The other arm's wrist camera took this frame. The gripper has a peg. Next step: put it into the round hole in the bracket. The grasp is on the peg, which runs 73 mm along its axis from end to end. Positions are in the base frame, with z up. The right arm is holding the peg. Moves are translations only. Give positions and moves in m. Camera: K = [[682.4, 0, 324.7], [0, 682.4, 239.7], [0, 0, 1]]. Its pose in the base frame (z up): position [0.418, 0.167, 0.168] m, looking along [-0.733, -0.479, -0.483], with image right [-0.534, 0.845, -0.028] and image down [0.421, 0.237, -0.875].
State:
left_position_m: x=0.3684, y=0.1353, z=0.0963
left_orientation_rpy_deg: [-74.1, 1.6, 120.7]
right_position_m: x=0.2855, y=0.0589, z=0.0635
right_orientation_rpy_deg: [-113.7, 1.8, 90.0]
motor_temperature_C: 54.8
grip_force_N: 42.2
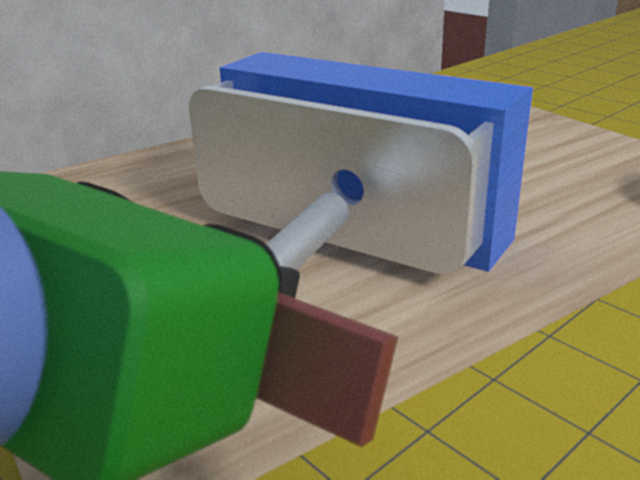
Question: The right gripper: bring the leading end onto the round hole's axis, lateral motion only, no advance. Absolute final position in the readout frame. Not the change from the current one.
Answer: x=0.2855, y=0.0570, z=0.0659
